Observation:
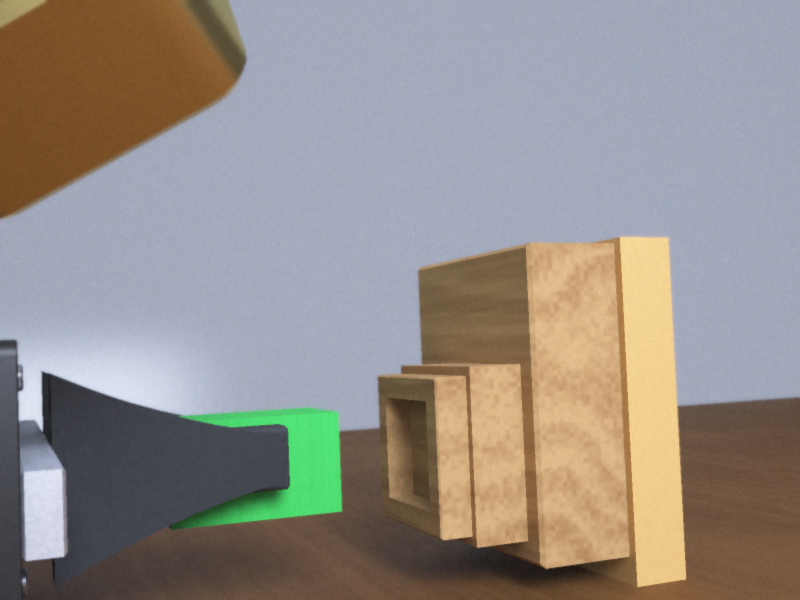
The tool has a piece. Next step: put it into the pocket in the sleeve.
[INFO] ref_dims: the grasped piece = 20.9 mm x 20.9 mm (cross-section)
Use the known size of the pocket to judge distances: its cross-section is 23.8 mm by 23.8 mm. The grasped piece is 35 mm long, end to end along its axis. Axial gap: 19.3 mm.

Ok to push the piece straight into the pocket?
Yes. It's lined up and straight, so push it straight in.
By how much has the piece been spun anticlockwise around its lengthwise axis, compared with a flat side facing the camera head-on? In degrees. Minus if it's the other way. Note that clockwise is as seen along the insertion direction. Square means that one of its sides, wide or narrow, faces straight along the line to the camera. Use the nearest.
-7
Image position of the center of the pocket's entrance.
[406, 451]
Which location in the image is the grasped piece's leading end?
[324, 456]
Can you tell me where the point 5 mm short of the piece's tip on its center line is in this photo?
[303, 458]
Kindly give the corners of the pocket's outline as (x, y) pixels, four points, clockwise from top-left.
[385, 397], [425, 401], [430, 511], [389, 497]
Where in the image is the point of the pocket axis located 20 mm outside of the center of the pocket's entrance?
[323, 458]
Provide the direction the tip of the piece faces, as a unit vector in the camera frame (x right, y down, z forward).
[0.92, -0.02, 0.38]
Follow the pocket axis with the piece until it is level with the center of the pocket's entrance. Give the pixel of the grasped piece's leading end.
[405, 450]
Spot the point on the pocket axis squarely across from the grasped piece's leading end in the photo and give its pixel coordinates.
[326, 458]
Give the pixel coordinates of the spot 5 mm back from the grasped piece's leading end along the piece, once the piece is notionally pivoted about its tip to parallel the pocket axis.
[303, 458]
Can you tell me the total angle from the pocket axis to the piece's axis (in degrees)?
0°
